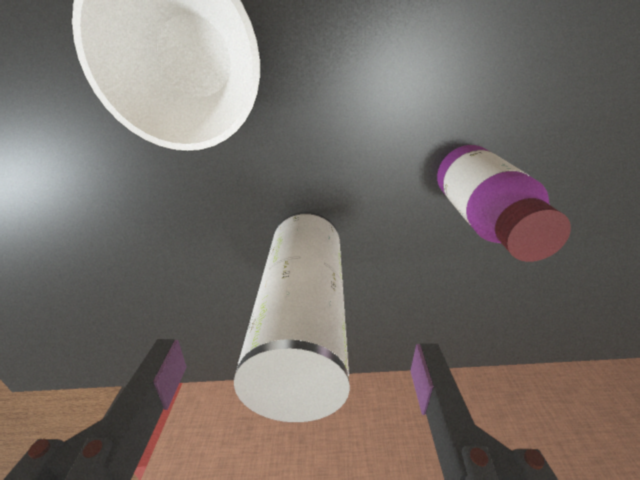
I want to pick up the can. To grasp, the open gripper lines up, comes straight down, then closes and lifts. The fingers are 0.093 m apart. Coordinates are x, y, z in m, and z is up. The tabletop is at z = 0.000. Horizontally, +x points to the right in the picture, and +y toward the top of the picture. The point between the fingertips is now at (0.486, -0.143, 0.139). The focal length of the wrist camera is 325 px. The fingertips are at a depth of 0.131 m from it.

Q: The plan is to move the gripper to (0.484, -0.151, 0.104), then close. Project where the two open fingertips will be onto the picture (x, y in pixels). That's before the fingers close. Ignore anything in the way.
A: (209, 307) and (392, 310)

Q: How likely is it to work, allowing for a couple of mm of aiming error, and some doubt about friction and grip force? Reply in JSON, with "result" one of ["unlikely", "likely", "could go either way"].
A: {"result": "could go either way"}
